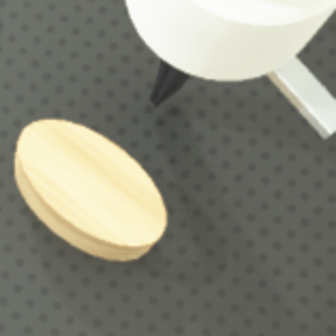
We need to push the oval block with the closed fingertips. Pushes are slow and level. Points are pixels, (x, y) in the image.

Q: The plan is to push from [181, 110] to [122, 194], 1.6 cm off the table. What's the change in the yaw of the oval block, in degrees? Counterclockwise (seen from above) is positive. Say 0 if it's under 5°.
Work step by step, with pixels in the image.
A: In the image, it goes mostly down.
The center of mass is at [86, 191].
The push's line passes right of the center of mass.
Pushing down, right of the center of mass, turns it clockwise.
Answer: -22
